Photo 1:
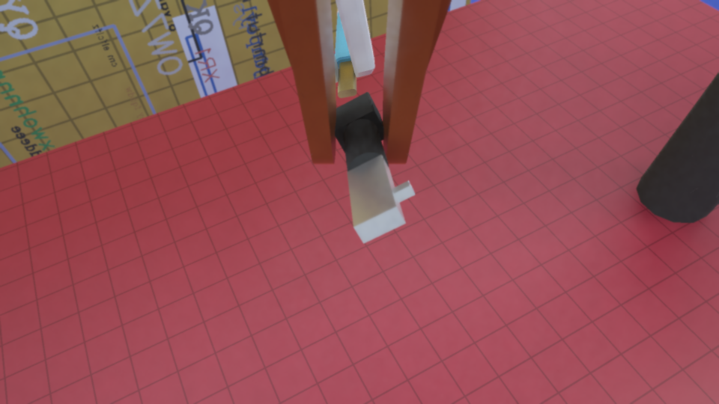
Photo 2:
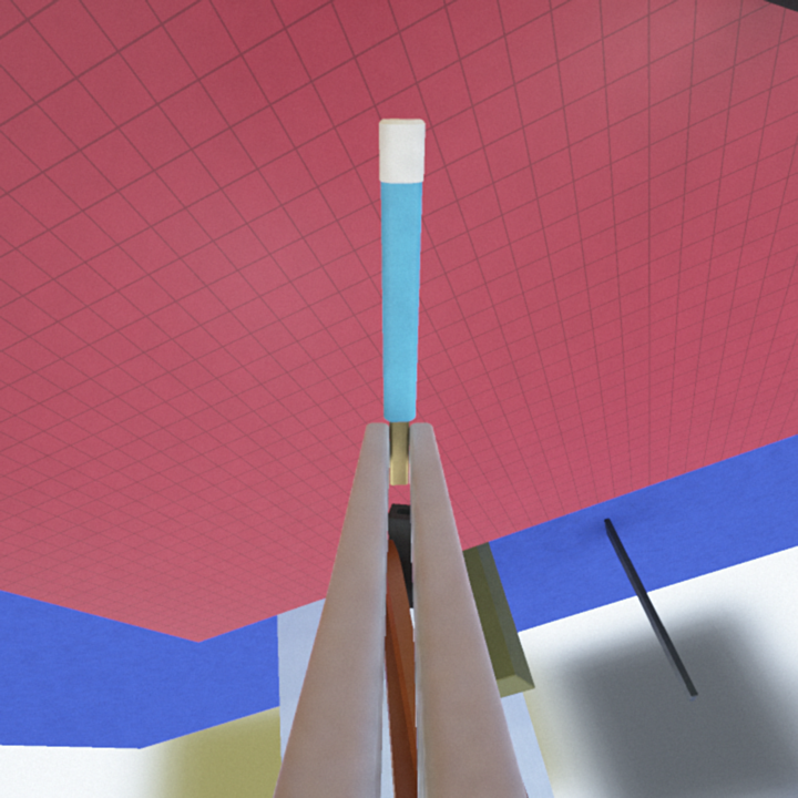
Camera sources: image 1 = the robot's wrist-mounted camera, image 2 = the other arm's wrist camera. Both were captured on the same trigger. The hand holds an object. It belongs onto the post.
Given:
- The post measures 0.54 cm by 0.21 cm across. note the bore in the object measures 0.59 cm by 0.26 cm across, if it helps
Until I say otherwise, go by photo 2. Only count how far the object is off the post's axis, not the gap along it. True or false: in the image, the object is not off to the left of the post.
True
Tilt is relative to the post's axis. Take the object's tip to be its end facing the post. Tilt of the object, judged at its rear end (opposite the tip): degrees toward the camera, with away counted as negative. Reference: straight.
7°
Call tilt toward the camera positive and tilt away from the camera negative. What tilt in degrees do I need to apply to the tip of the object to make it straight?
+7°
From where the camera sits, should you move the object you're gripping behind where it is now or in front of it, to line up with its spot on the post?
In front
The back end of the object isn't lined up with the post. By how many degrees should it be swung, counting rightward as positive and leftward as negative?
-5°
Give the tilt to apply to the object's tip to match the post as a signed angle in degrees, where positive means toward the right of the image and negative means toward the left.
+5°
